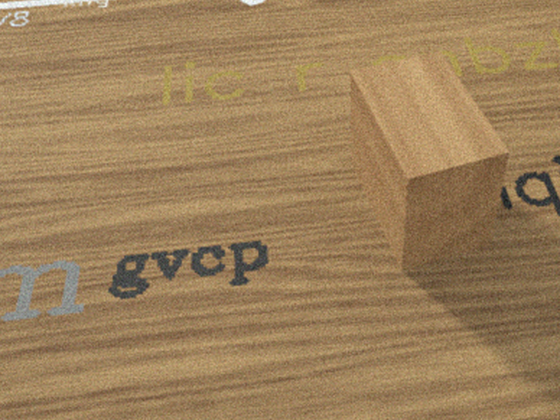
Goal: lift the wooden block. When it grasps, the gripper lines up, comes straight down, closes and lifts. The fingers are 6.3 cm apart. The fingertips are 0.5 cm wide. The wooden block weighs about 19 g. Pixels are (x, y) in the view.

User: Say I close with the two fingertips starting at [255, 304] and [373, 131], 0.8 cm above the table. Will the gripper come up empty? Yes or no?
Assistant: Yes
